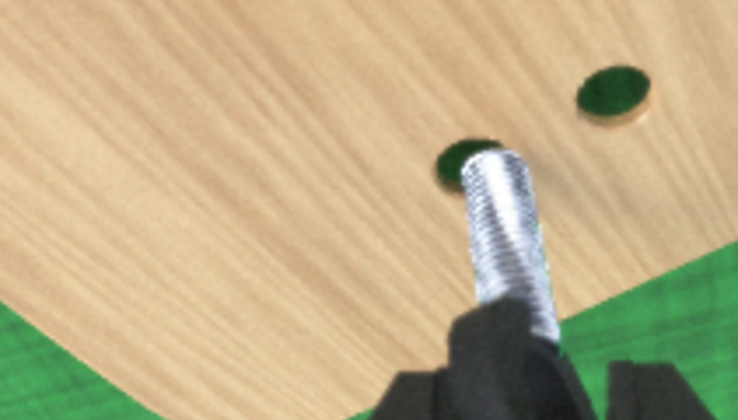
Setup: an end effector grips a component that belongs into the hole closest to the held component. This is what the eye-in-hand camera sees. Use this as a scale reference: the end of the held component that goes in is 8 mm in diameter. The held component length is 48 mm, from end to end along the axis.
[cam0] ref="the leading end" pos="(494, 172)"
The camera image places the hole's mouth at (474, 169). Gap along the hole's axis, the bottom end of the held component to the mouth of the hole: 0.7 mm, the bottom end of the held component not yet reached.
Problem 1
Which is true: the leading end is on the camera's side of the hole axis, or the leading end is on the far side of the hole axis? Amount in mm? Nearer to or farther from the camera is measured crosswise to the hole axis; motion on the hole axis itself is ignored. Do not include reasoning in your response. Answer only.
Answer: 0.3 mm to the far side
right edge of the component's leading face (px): (527, 167)
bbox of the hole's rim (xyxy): [436, 140, 513, 197]
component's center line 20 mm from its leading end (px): (515, 300)
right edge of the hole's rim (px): (513, 163)
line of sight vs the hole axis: 43°
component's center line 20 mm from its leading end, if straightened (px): (516, 300)
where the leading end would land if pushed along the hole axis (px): (494, 168)
